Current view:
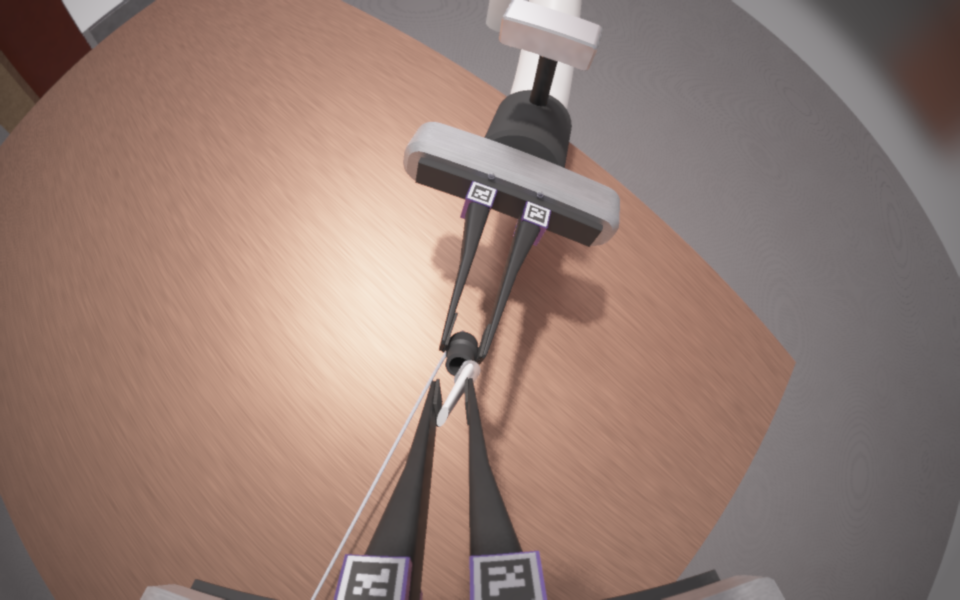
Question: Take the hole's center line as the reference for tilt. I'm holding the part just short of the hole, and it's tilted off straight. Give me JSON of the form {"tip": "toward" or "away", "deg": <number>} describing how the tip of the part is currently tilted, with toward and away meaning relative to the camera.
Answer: {"tip": "toward", "deg": 3}
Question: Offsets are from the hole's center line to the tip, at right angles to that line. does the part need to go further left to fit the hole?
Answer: yes
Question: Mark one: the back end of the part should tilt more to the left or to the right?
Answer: right
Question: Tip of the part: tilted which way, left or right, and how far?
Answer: 13° to the right
